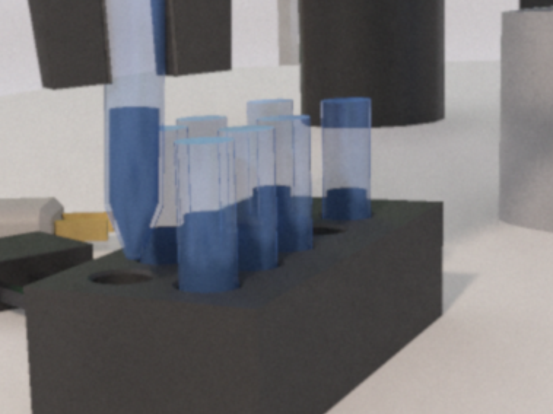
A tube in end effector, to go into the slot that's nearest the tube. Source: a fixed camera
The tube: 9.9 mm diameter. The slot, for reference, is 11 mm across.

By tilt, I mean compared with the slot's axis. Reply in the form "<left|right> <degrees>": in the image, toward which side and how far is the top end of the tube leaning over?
right 3
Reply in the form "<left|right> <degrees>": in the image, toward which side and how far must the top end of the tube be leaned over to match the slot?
left 3
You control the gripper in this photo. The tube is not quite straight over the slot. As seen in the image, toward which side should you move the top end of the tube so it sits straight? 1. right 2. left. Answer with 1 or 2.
2
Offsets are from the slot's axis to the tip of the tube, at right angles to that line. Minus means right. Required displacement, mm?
2.2 mm
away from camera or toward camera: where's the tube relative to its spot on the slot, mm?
toward camera, 9.2 mm
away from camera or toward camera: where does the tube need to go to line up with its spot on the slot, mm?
away from camera, 9.2 mm
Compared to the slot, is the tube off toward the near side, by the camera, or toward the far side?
Toward the near side, 9.2 mm.
